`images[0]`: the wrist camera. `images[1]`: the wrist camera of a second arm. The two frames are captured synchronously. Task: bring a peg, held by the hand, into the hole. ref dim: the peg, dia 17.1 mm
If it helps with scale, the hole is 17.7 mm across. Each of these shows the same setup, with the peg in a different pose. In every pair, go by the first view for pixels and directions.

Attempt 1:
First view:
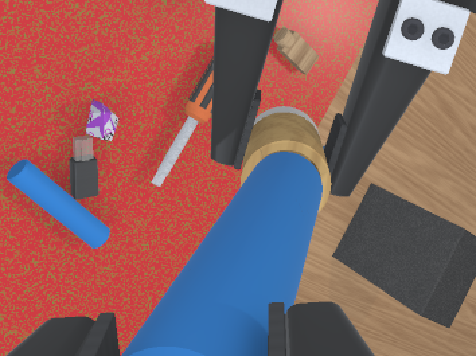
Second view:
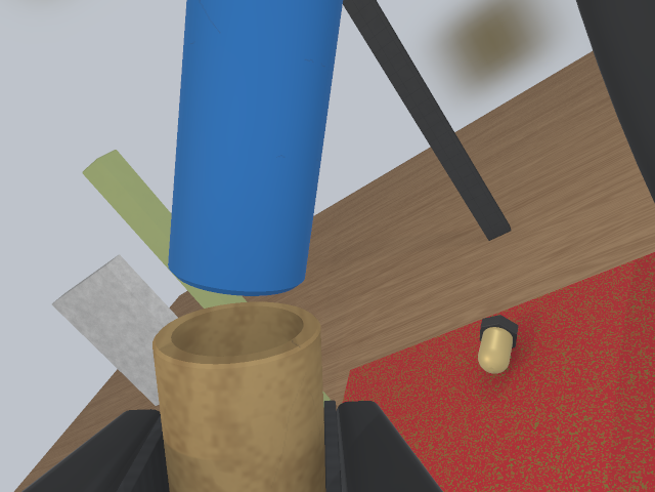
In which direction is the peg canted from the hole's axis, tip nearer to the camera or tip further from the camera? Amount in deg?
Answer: further, 4°

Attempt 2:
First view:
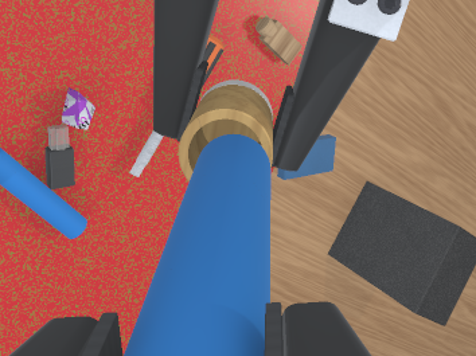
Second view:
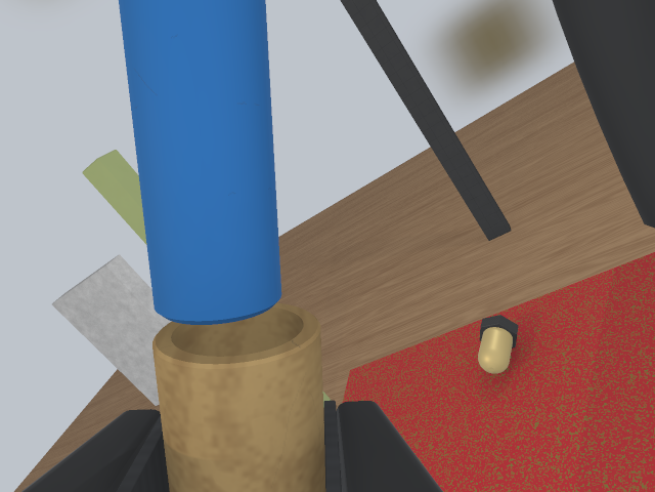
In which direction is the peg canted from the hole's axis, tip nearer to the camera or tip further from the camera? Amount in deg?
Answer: 0°

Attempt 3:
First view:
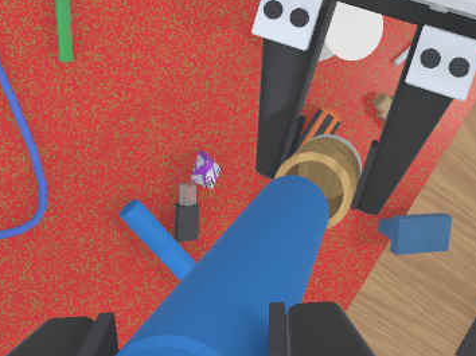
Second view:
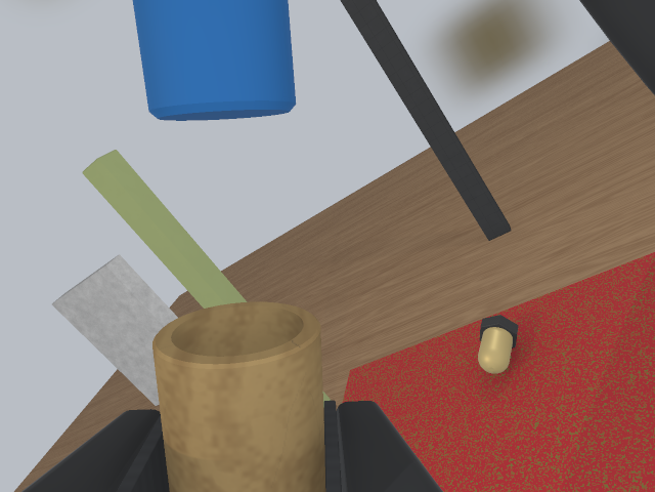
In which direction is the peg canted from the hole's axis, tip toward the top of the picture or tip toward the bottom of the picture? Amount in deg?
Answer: 0°

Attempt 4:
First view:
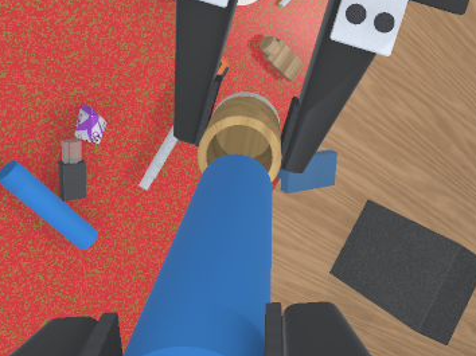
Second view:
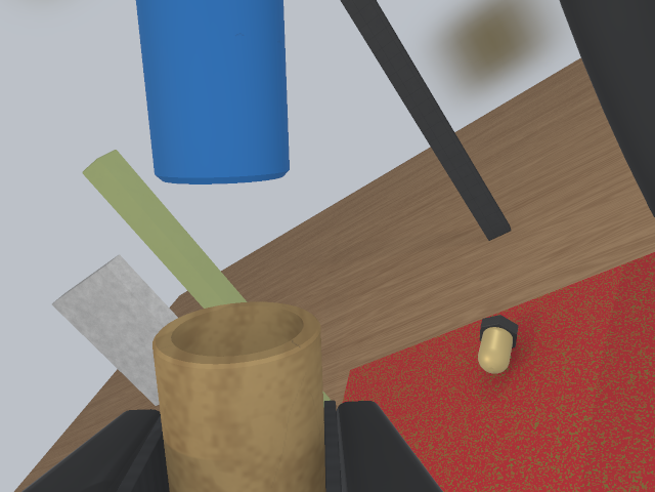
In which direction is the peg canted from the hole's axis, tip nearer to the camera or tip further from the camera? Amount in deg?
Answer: further, 2°

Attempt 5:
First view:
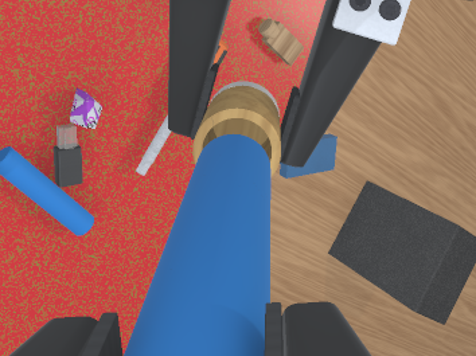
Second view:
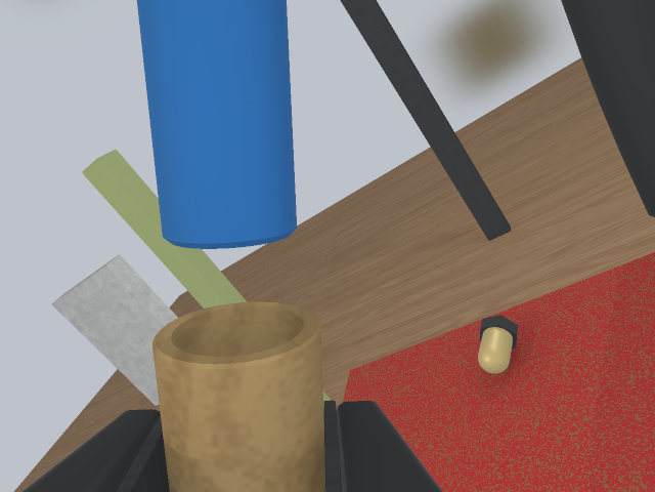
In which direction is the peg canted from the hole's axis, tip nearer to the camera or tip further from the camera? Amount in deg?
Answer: 0°
